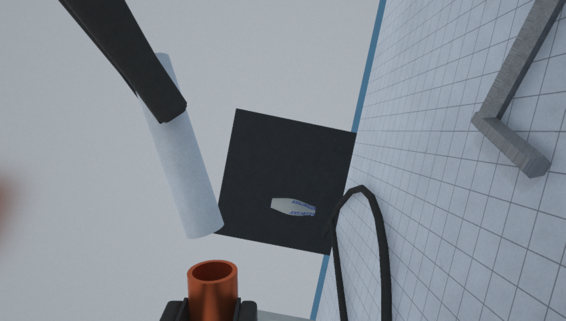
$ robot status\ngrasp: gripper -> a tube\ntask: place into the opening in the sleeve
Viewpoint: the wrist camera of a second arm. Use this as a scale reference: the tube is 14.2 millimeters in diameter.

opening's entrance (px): (212, 270)
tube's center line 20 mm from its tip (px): (188, 179)
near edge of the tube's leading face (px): (205, 236)
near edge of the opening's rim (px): (213, 280)
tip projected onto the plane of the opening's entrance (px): (206, 264)
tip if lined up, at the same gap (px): (211, 235)
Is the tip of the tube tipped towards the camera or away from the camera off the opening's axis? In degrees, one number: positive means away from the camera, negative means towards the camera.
-4.1
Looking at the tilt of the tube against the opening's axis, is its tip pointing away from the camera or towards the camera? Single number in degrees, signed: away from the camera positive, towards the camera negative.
-4.1
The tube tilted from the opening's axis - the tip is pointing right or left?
right
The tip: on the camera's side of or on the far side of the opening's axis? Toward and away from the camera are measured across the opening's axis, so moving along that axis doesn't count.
far side
